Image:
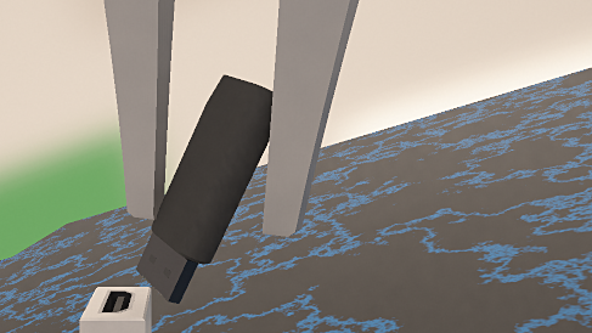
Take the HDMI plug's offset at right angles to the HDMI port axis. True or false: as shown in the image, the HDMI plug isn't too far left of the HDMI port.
True
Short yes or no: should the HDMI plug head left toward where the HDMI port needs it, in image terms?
Yes
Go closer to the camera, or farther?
Farther.
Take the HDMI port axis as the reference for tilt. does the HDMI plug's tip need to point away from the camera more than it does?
no
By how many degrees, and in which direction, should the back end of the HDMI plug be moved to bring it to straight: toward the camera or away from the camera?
2°, away from the camera
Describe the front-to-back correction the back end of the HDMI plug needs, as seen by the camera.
Leaning away from the camera
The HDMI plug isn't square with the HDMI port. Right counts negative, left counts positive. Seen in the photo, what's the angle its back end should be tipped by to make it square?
24°
